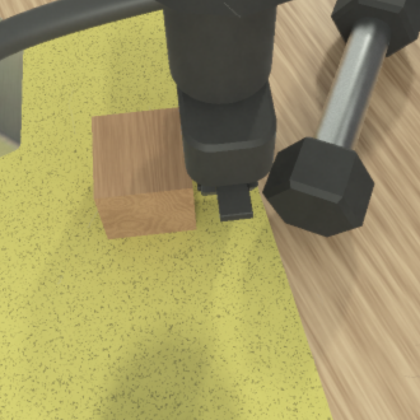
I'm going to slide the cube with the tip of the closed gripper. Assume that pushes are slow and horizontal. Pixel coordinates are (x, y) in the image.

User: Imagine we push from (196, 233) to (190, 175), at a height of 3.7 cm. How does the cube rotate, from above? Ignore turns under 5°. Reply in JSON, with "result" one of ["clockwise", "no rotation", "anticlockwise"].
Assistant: {"result": "anticlockwise"}
